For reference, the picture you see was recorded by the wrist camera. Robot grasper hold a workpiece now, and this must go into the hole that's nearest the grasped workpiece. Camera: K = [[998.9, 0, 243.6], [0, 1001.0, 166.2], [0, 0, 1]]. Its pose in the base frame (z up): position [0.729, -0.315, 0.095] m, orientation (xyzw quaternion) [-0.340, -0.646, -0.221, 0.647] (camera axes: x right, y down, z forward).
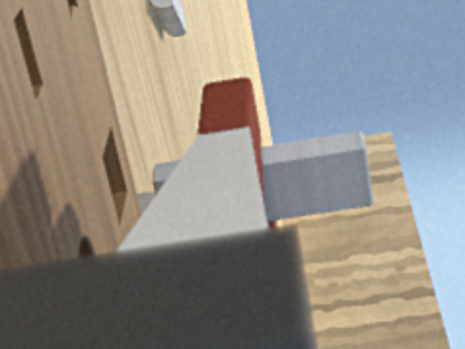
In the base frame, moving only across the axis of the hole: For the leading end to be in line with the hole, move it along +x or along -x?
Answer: +x

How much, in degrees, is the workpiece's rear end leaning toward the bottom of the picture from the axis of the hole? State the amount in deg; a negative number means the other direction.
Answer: -0.1

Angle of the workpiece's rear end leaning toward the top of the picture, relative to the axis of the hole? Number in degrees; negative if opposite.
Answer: 0.1

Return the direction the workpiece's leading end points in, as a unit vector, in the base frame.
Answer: [0.00, 0.00, -1.00]

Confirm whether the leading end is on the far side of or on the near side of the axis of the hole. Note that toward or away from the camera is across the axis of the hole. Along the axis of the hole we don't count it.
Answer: far side

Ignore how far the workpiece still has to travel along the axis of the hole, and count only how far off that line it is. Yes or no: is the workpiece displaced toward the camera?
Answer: No

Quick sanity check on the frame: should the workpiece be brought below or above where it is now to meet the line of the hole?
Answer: Below

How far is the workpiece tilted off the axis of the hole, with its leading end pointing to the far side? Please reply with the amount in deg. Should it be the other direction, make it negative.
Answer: 0.2

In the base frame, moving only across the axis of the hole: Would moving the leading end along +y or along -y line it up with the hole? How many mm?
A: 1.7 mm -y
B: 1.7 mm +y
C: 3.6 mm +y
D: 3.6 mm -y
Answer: B

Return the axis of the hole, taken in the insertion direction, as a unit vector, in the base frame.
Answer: [0.00, 0.00, -1.00]

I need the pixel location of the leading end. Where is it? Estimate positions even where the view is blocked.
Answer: [160, 200]

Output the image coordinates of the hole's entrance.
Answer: [90, 276]

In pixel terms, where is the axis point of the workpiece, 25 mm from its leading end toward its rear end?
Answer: [333, 173]

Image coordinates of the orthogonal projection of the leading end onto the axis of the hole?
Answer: [163, 265]

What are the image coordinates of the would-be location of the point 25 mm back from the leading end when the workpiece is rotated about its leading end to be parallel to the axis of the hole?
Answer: [333, 173]
